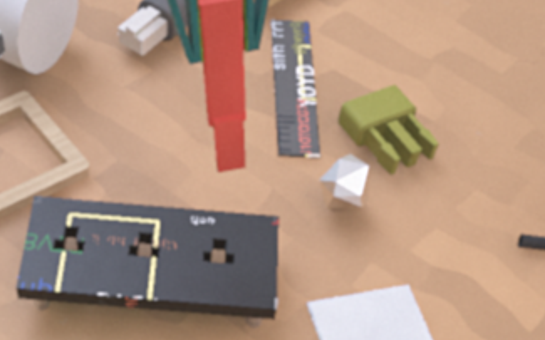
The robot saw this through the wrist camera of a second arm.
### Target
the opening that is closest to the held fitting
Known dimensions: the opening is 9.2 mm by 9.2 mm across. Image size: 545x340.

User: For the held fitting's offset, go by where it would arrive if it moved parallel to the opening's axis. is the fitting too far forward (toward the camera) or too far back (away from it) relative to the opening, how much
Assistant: too far back, 8.1 mm
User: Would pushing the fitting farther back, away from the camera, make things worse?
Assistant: Yes
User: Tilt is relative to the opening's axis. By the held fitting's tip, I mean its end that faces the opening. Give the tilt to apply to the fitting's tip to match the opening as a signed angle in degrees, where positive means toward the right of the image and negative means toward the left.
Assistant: -8°
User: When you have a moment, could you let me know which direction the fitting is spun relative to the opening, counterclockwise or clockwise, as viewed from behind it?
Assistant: Counterclockwise
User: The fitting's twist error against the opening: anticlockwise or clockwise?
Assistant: The twist error is anticlockwise.
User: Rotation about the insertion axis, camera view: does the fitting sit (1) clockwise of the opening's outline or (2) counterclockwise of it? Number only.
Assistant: 2
